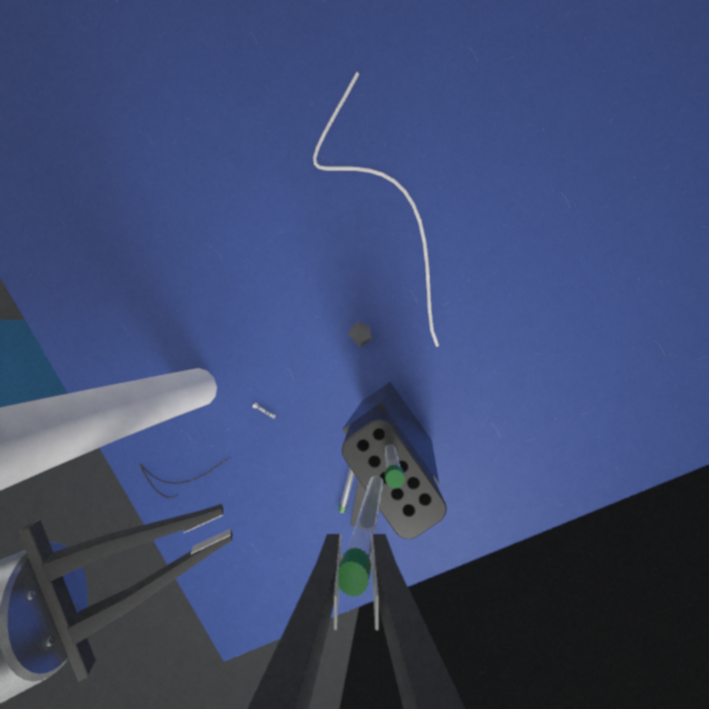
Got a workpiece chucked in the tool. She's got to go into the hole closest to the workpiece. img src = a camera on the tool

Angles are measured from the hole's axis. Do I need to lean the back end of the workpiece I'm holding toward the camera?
No.
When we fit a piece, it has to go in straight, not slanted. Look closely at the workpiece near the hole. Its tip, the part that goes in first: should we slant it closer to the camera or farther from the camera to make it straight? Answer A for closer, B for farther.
A
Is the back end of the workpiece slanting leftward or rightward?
It slants leftward.
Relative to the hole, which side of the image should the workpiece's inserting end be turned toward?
Left
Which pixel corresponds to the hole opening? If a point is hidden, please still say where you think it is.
[374, 461]
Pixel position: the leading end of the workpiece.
[376, 482]
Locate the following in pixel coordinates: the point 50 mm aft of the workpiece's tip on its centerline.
[366, 520]
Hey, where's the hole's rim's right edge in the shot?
[380, 461]
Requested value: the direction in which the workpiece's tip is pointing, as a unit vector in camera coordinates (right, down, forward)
[0.15, 0.08, 0.98]
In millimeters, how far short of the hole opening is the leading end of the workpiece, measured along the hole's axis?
35.3 mm
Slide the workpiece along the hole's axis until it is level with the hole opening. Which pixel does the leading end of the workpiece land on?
[376, 461]
